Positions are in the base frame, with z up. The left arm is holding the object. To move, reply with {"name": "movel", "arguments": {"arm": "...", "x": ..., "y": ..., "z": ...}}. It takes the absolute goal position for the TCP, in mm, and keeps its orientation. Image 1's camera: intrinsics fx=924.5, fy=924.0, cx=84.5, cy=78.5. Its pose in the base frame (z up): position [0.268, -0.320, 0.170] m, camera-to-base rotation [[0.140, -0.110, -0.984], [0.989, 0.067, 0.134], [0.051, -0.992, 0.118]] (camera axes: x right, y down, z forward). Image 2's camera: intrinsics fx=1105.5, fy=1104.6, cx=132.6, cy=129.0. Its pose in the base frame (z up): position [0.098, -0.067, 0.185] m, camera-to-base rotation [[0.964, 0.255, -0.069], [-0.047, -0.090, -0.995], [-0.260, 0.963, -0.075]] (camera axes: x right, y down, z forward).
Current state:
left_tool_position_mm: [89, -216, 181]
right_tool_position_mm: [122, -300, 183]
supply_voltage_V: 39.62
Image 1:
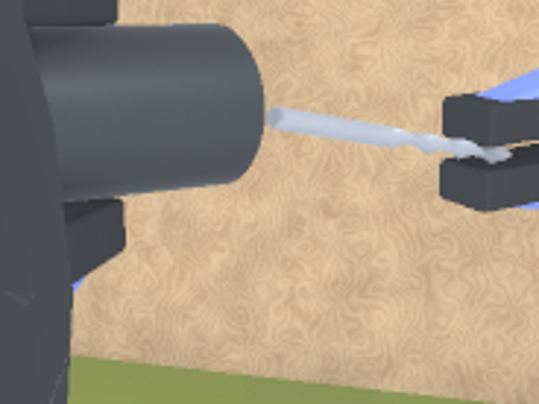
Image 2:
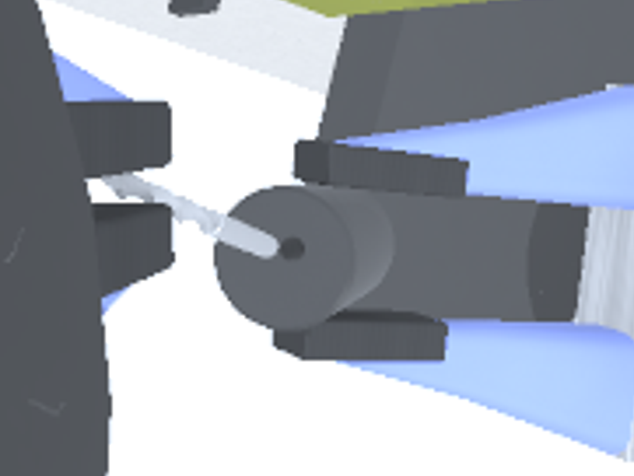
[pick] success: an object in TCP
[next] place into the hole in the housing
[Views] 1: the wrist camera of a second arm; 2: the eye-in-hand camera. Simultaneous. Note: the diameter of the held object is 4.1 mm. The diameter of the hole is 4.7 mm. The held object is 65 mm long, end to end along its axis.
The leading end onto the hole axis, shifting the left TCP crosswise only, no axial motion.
{"name": "movel", "arguments": {"arm": "left", "x": 91, "y": -216, "z": 182}}
